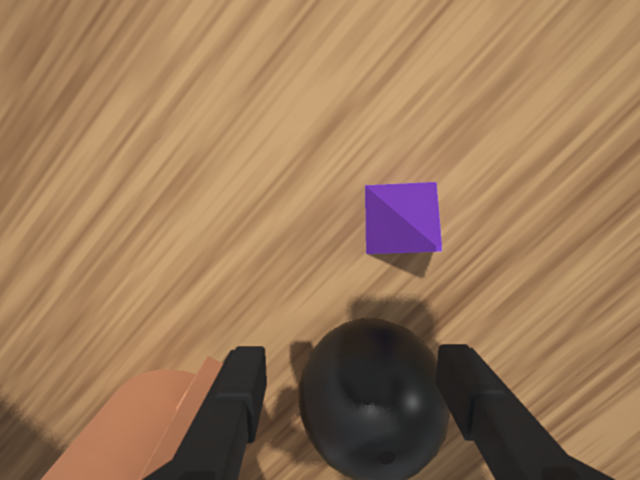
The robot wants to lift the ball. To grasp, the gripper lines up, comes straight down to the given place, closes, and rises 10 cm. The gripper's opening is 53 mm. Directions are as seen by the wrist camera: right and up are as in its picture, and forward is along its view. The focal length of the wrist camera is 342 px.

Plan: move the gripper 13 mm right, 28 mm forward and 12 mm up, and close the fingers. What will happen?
The fingers miss it, and close on air.
